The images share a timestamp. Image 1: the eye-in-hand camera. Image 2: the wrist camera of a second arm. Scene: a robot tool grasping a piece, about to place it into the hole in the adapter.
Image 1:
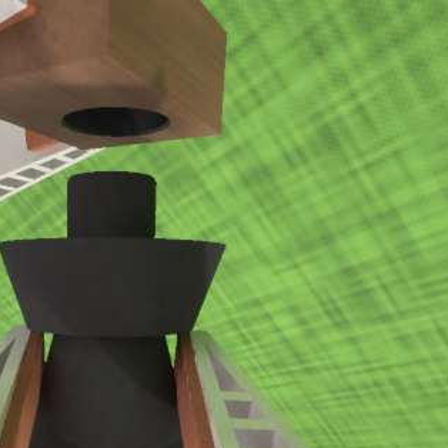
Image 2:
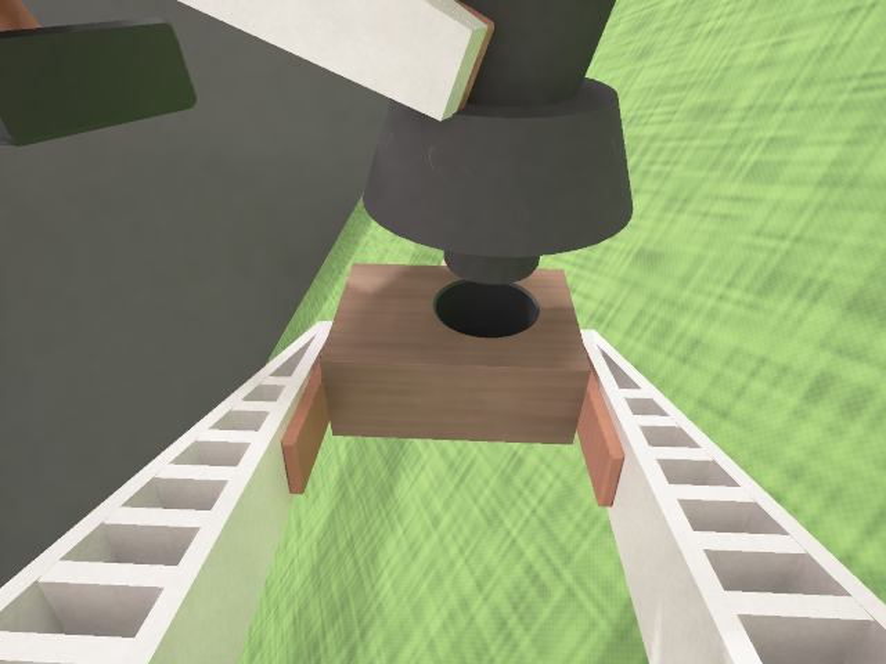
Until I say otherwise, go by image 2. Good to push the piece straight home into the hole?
Yes. It's lined up and straight, so slide it straight in.
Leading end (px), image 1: (111, 179)
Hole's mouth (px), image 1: (115, 123)
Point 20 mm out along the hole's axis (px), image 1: (112, 226)
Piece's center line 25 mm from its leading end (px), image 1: (109, 302)
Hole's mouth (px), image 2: (486, 305)
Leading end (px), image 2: (490, 261)
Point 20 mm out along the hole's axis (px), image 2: (493, 213)
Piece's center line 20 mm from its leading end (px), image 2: (498, 155)
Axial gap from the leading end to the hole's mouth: 10.6 mm
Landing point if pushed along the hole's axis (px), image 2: (487, 306)
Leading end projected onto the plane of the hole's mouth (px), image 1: (113, 123)
